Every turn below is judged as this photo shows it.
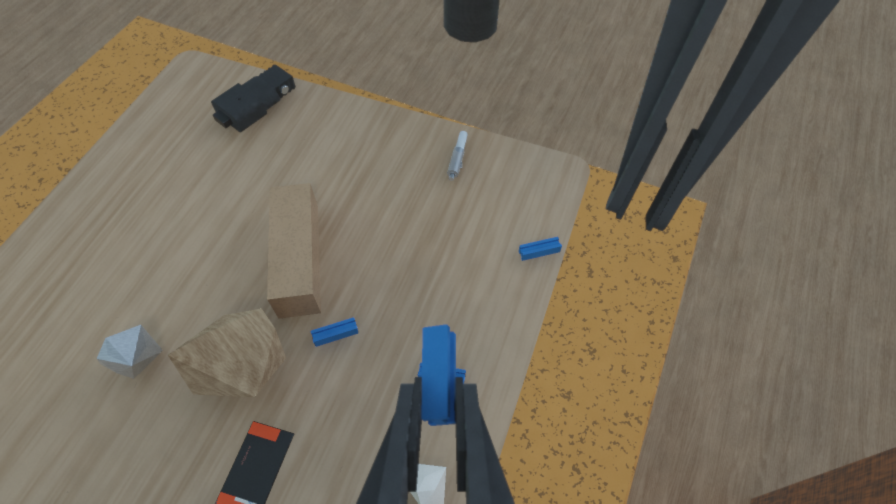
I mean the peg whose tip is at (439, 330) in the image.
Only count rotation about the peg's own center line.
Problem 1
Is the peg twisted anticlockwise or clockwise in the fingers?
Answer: Anticlockwise
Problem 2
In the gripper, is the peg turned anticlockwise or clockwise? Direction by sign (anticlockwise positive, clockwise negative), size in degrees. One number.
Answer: 19
